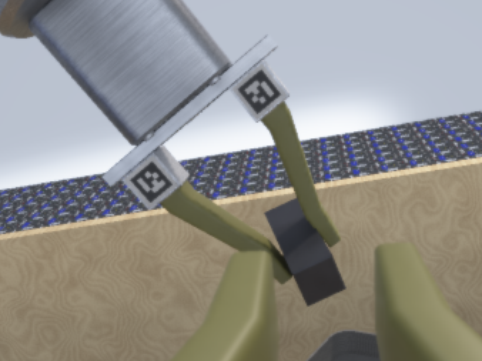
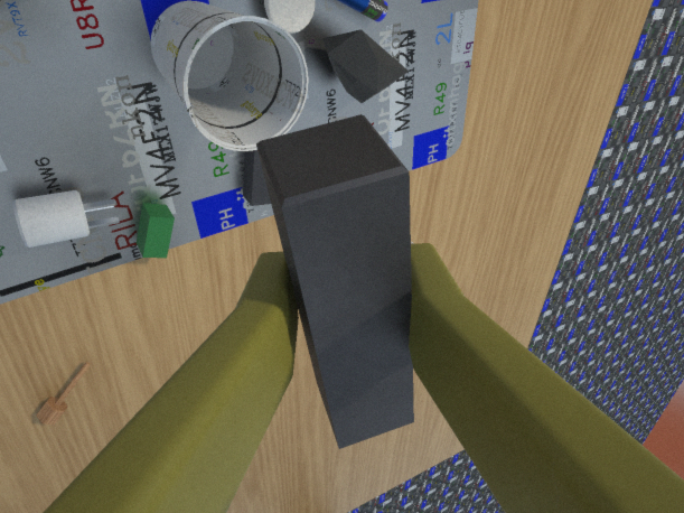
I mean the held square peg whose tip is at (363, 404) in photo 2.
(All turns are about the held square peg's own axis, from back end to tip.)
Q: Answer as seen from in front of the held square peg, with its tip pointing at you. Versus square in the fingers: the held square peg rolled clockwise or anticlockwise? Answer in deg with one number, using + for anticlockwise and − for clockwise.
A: -16
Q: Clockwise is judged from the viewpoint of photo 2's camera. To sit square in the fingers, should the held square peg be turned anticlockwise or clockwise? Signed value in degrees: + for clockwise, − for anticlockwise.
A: 16
